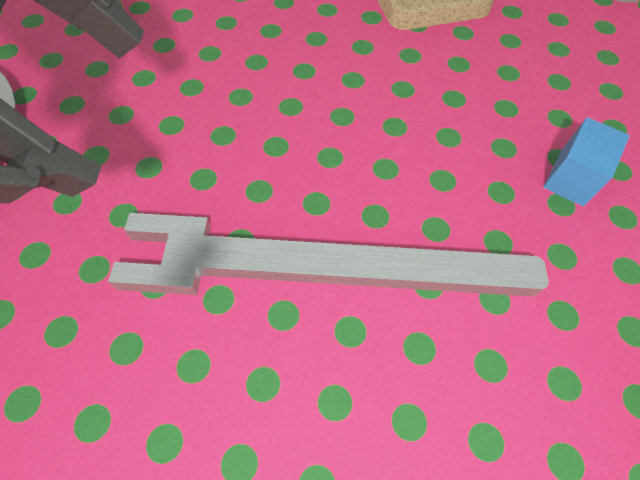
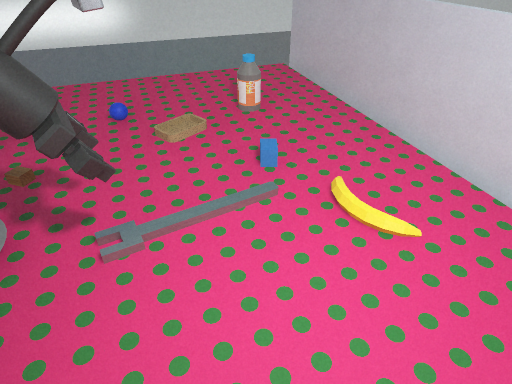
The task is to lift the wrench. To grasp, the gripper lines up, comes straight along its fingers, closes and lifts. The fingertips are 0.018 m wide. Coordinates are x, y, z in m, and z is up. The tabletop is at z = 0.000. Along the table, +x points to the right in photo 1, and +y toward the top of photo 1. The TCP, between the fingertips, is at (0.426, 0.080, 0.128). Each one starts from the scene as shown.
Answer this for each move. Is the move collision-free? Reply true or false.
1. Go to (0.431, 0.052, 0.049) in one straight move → true
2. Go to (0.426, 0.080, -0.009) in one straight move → false
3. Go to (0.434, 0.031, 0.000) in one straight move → false
